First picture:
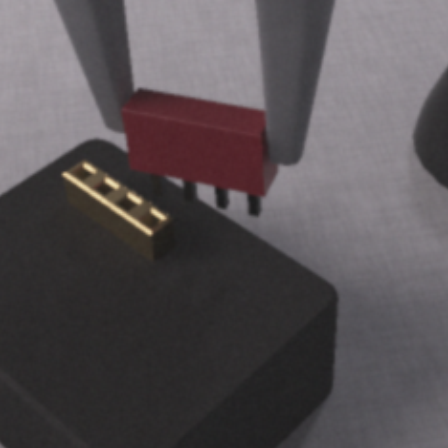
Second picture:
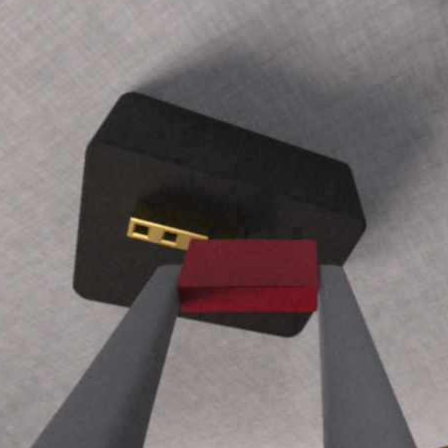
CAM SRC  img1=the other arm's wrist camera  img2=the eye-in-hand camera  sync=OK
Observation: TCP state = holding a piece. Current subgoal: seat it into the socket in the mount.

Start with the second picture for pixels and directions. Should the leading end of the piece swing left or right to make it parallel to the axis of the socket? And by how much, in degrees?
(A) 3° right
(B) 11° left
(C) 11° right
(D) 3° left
D
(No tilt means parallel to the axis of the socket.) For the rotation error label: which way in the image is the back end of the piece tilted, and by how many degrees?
Left, 3°
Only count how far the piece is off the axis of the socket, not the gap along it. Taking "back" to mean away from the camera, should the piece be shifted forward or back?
back
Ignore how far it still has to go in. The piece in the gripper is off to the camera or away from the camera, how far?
To the camera, 8.5 mm.
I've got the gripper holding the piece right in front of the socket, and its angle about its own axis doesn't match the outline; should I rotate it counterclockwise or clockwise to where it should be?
Rotate it 22° clockwise.
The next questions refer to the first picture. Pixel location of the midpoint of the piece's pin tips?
[207, 202]
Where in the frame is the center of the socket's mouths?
[116, 194]
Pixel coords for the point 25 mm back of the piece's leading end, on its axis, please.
[198, 117]
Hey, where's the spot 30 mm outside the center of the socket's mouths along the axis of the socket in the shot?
[104, 96]
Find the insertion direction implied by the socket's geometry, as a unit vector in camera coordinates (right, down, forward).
[0.03, 0.78, 0.62]
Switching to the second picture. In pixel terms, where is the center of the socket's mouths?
[184, 241]
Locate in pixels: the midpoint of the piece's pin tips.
[257, 230]
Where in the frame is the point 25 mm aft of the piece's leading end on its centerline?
[249, 293]
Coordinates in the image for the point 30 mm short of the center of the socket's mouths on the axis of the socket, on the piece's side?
[165, 323]
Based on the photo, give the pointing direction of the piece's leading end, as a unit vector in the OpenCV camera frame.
[-0.02, -0.63, 0.77]
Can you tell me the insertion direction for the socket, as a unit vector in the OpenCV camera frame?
[-0.07, -0.65, 0.76]
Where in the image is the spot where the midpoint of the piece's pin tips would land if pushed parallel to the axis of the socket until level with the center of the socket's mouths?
[257, 228]
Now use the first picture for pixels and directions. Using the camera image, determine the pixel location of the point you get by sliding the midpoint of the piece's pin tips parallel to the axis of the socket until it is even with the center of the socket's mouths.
[207, 205]
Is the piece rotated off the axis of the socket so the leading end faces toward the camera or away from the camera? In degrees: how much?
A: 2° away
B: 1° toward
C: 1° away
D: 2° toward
D
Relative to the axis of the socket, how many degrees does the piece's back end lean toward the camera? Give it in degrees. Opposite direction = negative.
-2
